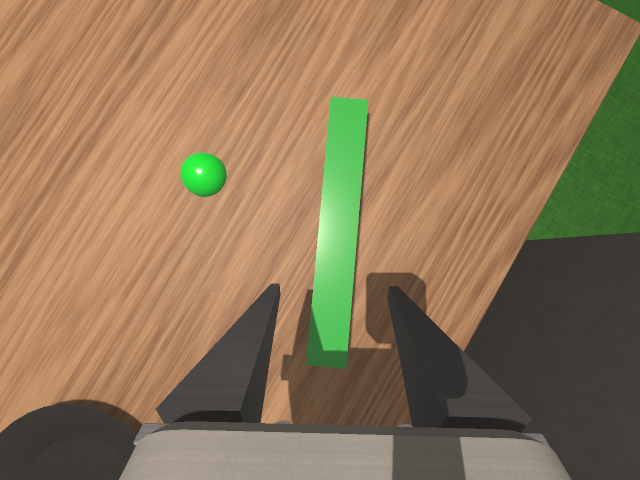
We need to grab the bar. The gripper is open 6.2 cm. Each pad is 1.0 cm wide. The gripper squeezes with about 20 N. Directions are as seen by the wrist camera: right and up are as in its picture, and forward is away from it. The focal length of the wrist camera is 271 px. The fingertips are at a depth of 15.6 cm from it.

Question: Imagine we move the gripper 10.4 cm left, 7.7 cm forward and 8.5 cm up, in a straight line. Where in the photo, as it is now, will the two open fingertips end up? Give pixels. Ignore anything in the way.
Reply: (171, 173) and (243, 175)

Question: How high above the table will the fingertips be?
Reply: 1.9 cm

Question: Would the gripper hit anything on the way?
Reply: No.
